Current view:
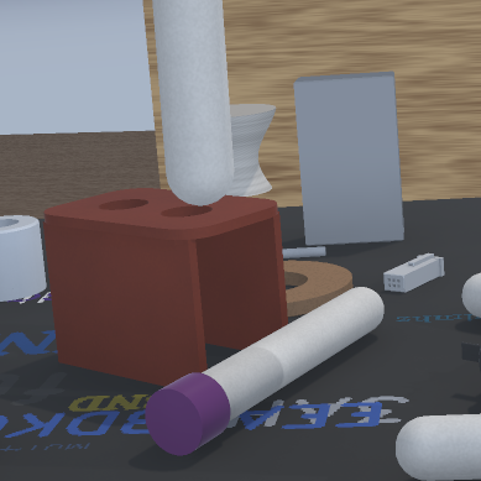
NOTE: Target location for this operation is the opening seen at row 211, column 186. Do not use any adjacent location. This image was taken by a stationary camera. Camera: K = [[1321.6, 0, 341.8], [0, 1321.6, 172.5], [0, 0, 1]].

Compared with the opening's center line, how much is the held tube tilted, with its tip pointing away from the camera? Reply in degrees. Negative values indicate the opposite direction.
-1
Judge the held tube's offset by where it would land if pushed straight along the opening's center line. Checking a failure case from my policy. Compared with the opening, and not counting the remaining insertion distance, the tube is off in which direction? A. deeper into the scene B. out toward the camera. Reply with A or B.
B
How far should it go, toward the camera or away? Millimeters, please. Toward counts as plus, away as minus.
-109 mm
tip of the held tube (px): [202, 204]
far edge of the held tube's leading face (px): [202, 203]
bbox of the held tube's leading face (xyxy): [196, 203, 209, 205]
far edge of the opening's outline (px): [186, 206]
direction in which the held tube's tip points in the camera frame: [0.06, 0.99, 0.16]
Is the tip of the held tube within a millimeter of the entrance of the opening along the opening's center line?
no
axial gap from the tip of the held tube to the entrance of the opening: 23 mm
